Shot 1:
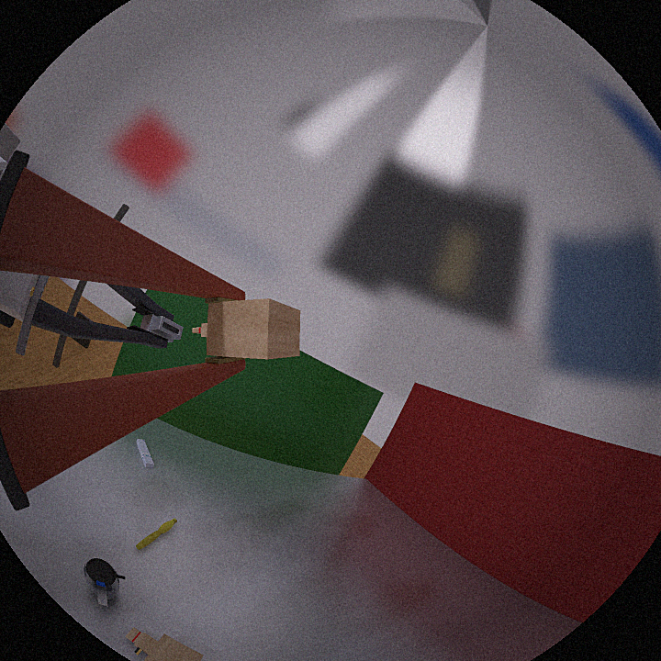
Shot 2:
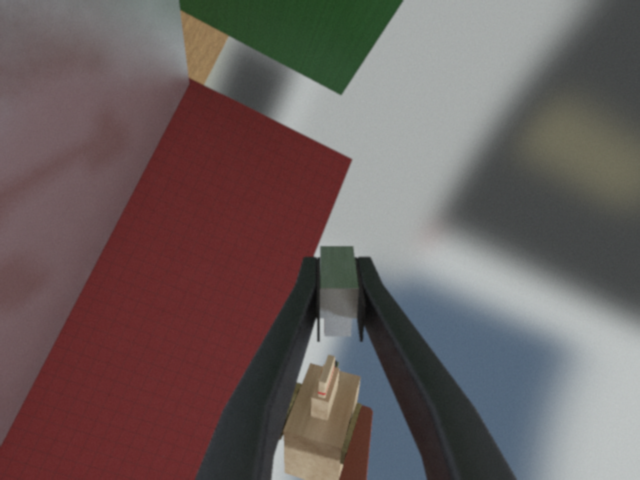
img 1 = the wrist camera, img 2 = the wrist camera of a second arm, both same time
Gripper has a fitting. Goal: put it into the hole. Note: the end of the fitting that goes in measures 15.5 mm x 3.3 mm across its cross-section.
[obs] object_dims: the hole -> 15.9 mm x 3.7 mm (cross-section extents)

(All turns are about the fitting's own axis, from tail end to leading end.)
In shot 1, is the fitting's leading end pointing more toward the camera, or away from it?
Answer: away
